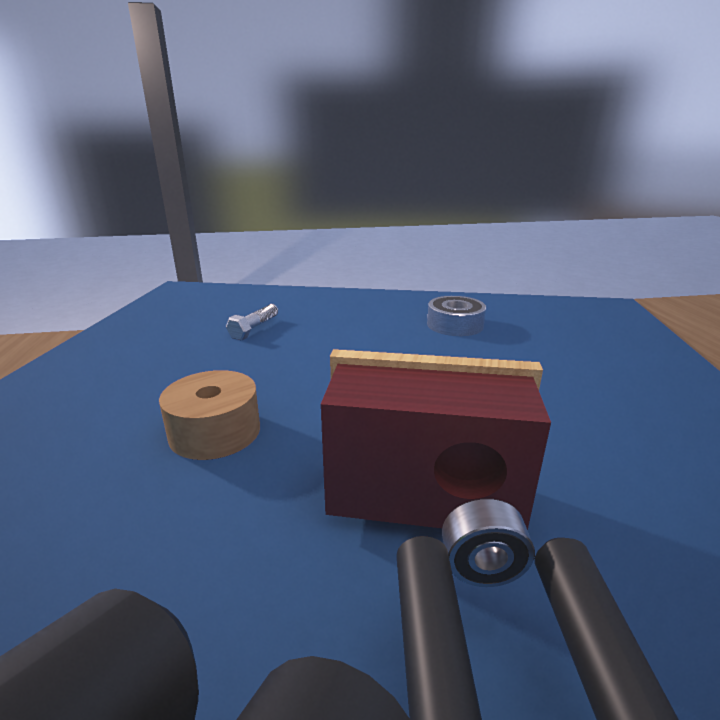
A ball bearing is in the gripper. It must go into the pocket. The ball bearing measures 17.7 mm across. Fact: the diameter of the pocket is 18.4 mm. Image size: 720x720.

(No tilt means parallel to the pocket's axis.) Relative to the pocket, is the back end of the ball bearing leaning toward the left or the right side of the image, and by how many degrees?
Toward the right side, 8 degrees
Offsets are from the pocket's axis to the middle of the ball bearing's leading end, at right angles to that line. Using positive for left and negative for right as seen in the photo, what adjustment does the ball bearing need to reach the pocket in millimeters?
+1.5 mm
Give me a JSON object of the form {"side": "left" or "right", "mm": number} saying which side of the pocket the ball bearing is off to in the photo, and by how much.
{"side": "right", "mm": 1.5}
